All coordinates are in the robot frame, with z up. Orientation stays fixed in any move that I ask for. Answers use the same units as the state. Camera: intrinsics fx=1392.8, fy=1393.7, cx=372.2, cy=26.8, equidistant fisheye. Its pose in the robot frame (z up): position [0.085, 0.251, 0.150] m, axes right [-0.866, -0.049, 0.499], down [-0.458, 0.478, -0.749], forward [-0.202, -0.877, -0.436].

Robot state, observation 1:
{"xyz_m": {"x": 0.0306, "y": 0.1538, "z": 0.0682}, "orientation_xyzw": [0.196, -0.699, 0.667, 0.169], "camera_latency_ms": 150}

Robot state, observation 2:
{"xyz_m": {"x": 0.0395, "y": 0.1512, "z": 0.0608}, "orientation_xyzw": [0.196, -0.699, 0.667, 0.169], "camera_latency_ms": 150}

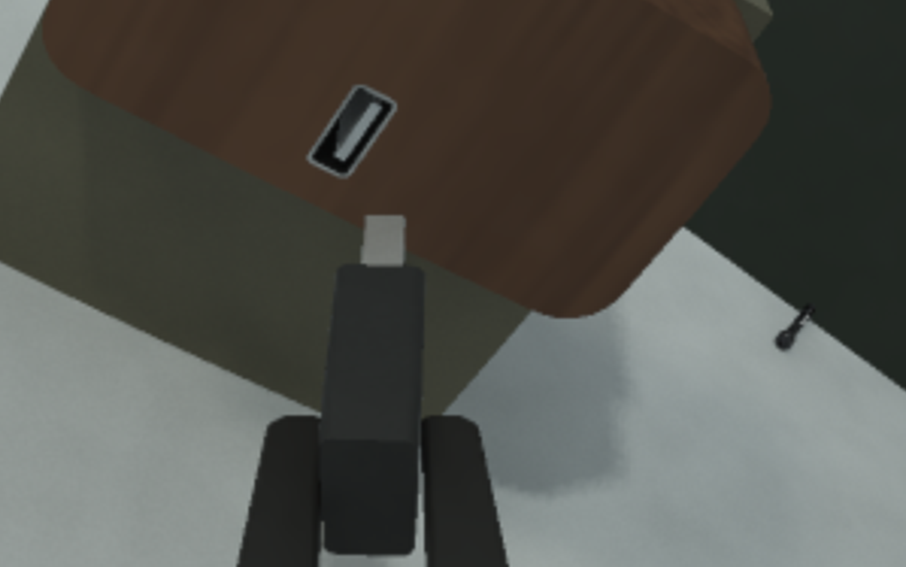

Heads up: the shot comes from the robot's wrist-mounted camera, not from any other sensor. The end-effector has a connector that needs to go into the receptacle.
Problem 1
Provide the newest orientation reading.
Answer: [0.196, -0.699, 0.667, 0.169]

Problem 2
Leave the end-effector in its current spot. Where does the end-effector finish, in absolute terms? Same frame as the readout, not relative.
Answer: {"x": 0.0395, "y": 0.1512, "z": 0.0608}

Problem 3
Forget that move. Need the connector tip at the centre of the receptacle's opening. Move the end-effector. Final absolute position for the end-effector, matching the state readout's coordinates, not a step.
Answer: {"x": 0.0456, "y": 0.1306, "z": 0.0613}
